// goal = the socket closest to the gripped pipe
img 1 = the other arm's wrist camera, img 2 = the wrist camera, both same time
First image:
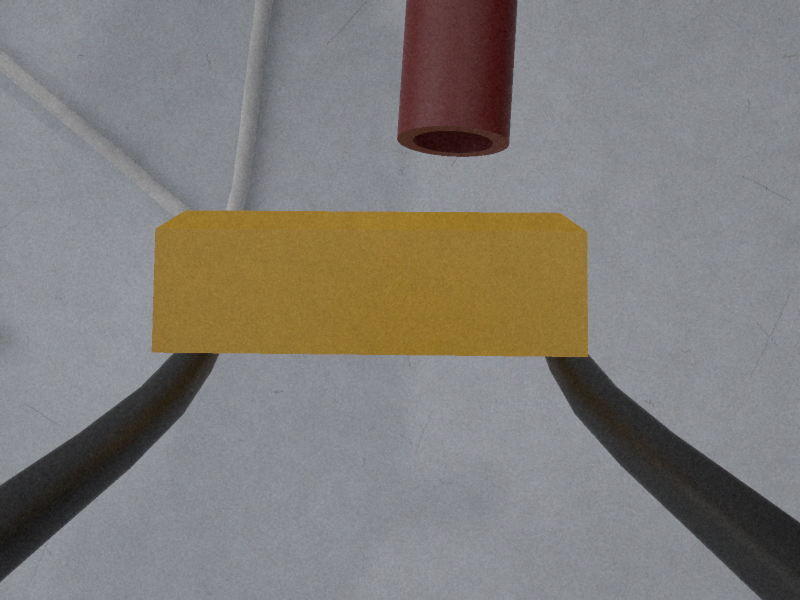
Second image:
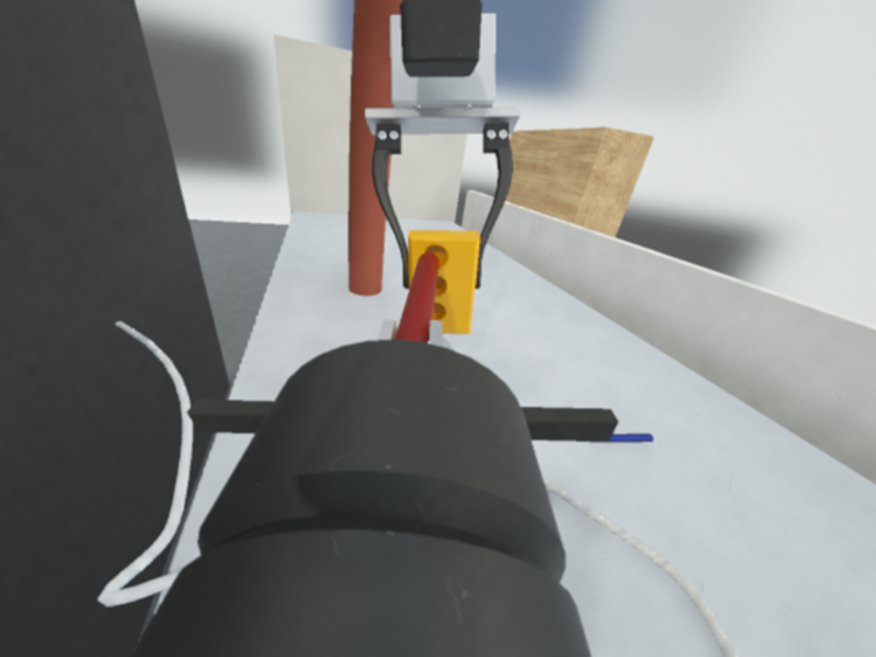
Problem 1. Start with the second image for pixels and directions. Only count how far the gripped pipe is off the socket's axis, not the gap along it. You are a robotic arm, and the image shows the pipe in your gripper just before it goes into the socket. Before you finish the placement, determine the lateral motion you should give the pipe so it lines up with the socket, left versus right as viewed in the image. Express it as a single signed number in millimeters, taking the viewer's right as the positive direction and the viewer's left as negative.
+4.4 mm
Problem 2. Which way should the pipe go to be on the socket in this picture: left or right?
right
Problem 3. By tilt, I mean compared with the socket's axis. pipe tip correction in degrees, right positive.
-3.2
